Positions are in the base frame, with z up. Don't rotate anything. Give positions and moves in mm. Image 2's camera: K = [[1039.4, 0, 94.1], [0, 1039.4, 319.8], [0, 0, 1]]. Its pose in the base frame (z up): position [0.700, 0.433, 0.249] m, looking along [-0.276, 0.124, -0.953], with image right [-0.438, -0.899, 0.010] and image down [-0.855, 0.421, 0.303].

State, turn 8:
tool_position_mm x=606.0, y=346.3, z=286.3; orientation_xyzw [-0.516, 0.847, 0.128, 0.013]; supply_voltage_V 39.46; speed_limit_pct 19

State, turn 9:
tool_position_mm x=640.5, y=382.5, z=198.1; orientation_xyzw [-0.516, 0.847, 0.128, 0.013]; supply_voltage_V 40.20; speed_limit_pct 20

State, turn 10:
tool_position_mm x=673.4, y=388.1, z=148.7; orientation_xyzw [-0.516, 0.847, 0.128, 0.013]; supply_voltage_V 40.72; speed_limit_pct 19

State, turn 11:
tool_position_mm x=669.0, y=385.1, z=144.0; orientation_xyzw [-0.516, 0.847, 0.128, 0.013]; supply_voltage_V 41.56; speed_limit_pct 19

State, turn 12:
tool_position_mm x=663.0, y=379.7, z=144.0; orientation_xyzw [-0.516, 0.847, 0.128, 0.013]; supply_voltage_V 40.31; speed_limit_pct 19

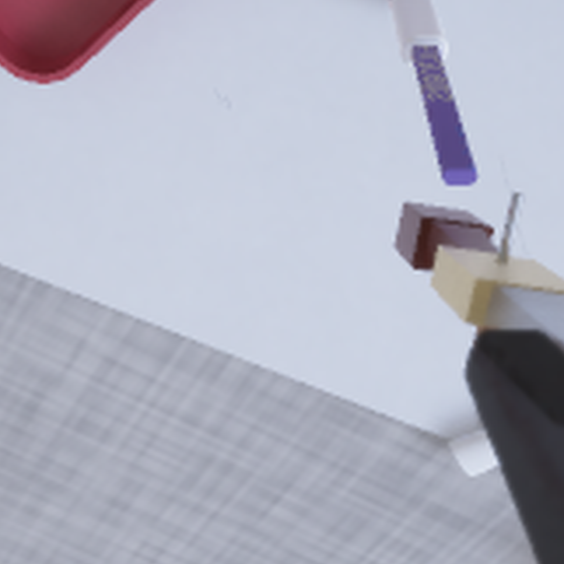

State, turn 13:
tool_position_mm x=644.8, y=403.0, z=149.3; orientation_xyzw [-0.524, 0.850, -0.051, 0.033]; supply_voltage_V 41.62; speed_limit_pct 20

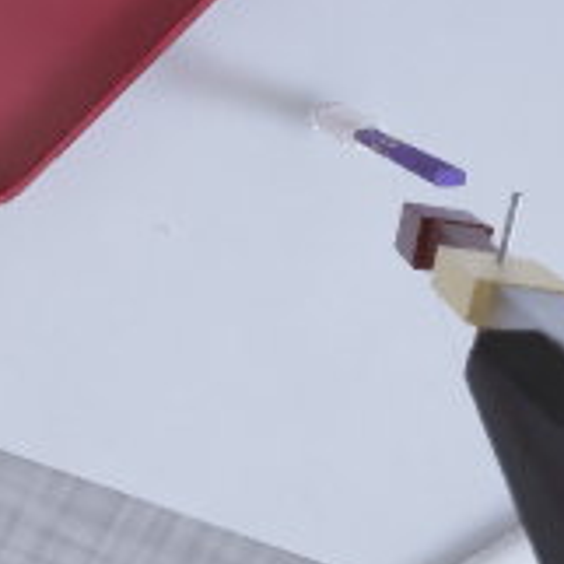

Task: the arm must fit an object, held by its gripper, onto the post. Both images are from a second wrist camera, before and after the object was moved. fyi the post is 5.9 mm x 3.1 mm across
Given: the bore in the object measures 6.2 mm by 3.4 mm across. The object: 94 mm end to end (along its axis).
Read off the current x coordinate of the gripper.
644.8 mm

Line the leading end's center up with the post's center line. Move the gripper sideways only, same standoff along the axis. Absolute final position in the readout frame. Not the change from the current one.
x=650.8, y=395.5, z=149.3

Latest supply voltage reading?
41.62 V
